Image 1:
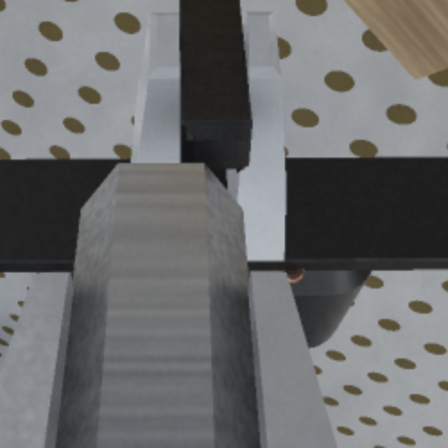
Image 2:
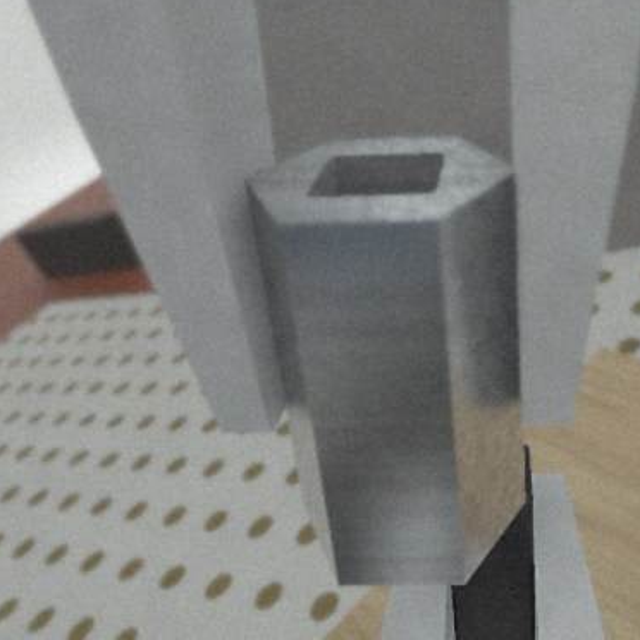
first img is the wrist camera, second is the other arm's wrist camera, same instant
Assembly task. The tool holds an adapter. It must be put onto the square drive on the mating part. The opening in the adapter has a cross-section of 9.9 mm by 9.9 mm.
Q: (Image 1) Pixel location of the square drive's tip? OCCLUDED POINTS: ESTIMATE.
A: (216, 154)
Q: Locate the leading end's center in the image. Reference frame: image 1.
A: (162, 207)
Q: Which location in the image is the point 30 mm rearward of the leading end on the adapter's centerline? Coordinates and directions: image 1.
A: (157, 438)
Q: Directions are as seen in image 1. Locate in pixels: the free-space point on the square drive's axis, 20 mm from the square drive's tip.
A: (223, 292)
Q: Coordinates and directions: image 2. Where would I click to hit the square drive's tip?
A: (488, 461)
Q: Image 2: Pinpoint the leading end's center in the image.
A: (413, 505)
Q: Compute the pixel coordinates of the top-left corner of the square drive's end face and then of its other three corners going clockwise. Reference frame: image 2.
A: (454, 438), (522, 436), (524, 485), (451, 487)
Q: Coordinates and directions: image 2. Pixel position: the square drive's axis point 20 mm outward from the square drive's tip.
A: (480, 304)
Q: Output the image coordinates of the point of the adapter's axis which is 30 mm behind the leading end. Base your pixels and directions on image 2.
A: (385, 231)
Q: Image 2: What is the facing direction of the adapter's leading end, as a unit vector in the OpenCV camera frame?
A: [0.03, 0.91, 0.41]
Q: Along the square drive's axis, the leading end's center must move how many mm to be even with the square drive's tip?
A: 2.0 mm
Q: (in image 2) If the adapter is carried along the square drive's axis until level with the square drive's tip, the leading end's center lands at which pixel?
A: (415, 521)
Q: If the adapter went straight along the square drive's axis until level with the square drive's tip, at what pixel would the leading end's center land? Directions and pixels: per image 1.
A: (162, 195)
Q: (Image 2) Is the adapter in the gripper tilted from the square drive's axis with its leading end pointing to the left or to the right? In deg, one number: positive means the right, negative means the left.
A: 0
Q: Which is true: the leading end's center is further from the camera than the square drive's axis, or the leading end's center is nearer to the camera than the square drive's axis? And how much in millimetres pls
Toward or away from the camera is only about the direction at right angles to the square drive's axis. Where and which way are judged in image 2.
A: nearer, 7.6 mm
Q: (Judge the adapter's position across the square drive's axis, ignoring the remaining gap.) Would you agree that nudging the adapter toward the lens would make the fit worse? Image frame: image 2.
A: Yes
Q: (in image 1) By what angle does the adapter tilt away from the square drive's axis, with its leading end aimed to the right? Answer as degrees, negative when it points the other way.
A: 0
